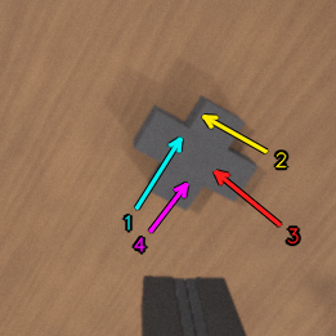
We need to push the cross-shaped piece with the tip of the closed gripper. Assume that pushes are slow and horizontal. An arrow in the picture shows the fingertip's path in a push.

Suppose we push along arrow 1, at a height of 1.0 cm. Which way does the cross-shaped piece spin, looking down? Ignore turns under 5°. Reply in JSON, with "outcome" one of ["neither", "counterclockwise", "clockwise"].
{"outcome": "clockwise"}

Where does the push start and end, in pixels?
From (137, 207) to (180, 139)
